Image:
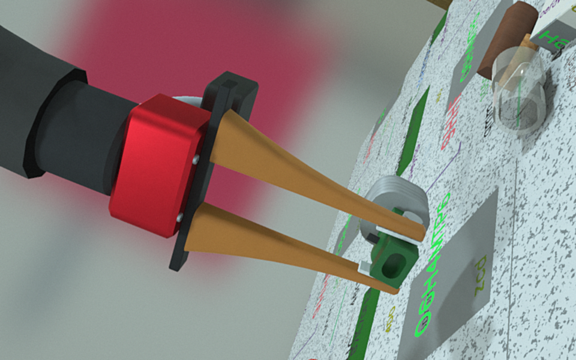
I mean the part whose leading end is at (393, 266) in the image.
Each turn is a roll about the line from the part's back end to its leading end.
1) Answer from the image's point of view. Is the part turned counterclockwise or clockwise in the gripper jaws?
clockwise
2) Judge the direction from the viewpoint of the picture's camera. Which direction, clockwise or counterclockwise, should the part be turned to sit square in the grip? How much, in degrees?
counterclockwise, 8°
